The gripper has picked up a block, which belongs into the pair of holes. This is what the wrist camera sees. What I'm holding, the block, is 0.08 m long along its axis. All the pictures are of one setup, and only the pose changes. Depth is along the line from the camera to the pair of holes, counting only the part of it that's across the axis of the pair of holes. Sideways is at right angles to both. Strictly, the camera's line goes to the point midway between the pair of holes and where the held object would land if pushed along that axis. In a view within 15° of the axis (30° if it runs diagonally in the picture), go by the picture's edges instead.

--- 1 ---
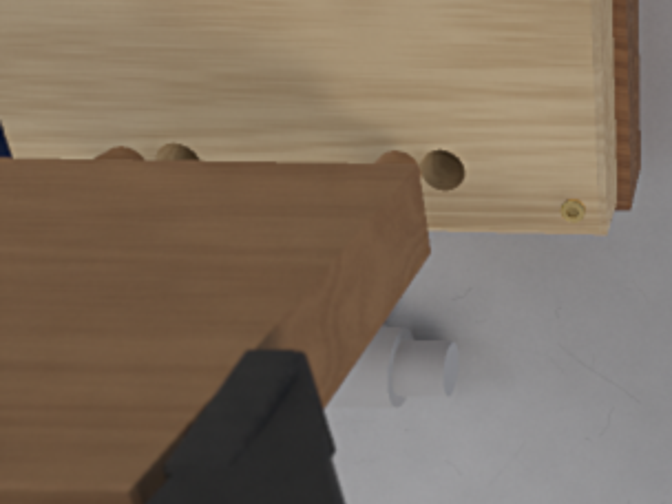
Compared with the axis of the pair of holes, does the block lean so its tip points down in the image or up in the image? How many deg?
0°

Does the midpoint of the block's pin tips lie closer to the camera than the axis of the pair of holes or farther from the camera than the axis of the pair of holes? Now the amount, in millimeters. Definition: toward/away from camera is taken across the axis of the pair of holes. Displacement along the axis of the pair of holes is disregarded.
farther, 3 mm

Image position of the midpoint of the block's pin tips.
(264, 167)

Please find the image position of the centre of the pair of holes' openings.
(311, 167)

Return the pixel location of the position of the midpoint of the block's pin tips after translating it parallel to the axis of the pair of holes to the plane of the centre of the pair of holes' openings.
(277, 157)

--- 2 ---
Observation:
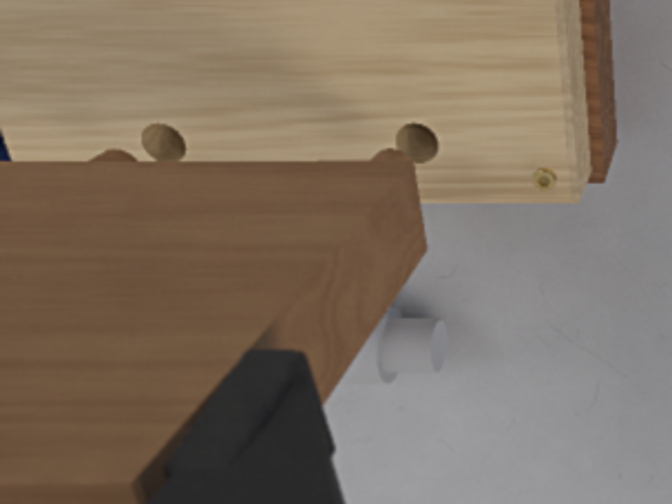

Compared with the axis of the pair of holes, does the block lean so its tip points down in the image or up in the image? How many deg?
0°

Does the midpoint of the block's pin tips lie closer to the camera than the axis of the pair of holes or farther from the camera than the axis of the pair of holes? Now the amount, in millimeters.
0 mm

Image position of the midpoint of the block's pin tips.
(259, 167)

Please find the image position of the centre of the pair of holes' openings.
(290, 143)

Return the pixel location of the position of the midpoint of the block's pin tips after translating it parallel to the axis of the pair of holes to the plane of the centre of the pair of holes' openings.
(290, 143)

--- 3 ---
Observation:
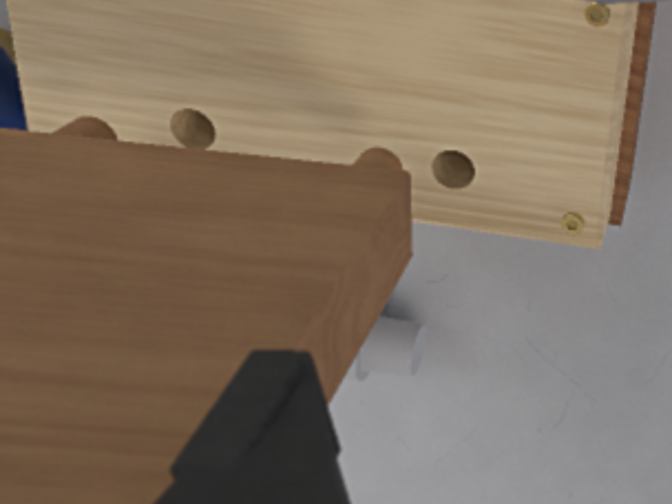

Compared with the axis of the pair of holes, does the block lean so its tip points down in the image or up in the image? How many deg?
up, 2°

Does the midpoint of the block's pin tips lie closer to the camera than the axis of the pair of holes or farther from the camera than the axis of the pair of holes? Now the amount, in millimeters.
farther, 5 mm

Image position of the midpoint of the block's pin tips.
(241, 150)

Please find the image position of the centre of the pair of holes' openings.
(324, 149)

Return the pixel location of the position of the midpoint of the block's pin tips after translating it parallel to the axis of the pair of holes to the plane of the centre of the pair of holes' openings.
(269, 129)

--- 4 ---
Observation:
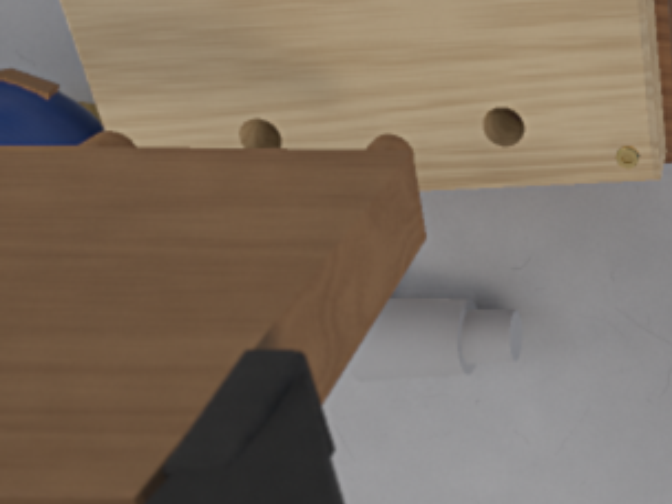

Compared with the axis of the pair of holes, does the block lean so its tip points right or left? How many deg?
0°

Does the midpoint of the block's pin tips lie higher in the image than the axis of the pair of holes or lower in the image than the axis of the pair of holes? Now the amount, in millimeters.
higher, 2 mm

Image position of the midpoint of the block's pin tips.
(256, 151)

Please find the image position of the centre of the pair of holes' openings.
(381, 132)

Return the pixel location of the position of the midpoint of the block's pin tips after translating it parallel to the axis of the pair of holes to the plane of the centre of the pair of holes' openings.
(301, 119)

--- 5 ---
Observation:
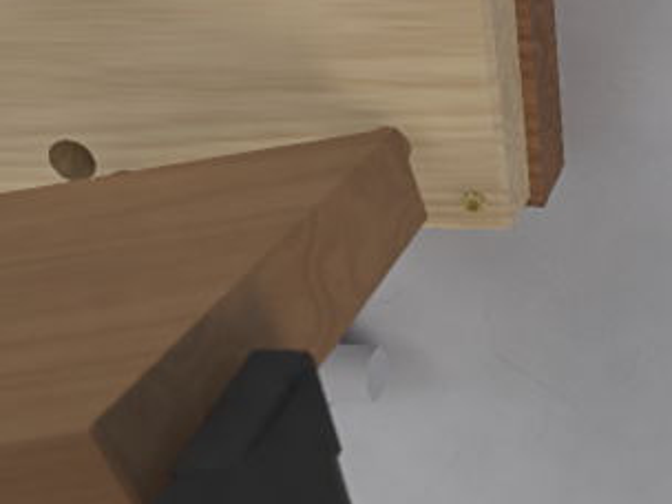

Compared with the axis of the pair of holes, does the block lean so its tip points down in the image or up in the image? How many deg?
up, 1°

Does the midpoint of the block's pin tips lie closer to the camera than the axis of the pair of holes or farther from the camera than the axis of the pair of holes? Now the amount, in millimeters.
closer, 9 mm

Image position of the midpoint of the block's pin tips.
(259, 167)

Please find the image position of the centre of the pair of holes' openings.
(206, 162)

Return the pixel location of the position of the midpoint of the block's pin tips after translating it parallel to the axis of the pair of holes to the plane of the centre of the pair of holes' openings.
(269, 160)

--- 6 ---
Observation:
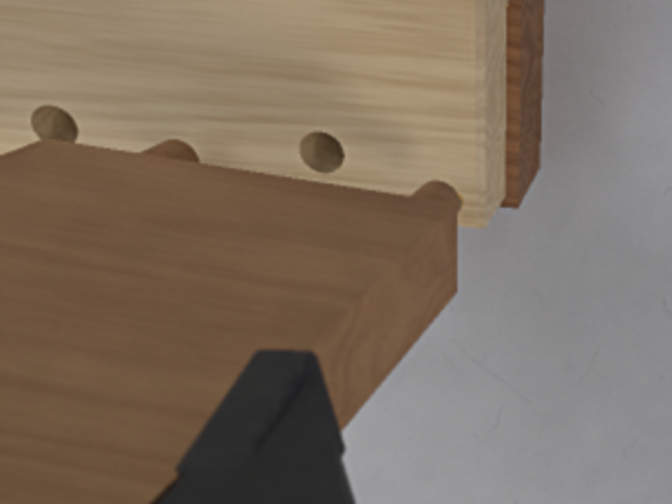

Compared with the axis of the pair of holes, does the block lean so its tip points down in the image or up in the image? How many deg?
down, 4°

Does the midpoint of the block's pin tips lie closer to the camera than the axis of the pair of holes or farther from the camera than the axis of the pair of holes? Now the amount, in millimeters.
closer, 17 mm

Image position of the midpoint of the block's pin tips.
(310, 178)

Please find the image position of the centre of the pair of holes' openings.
(189, 139)

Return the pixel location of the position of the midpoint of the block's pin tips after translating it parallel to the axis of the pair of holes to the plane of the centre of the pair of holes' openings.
(329, 162)

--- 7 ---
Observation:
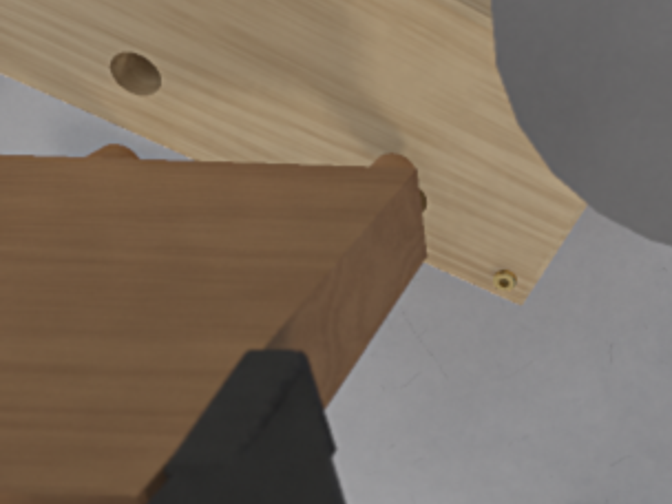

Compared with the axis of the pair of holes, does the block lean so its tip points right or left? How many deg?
right, 6°

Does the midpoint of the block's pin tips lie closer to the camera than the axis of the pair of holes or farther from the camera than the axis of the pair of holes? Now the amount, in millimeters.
farther, 4 mm

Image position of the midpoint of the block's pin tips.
(259, 167)

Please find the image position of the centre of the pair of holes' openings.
(276, 139)

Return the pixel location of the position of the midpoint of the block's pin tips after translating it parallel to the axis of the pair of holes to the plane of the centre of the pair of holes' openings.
(268, 157)

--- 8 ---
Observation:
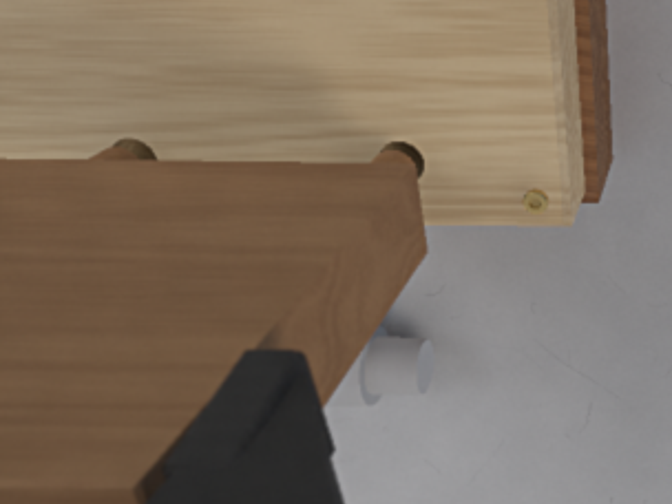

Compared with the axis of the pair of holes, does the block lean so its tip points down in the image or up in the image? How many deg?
0°

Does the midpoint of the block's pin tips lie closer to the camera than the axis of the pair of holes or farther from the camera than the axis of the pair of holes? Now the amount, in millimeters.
0 mm

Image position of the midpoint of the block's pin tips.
(259, 167)

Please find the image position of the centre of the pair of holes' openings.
(268, 160)

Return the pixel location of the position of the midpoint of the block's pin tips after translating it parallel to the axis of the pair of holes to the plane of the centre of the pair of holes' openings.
(268, 160)
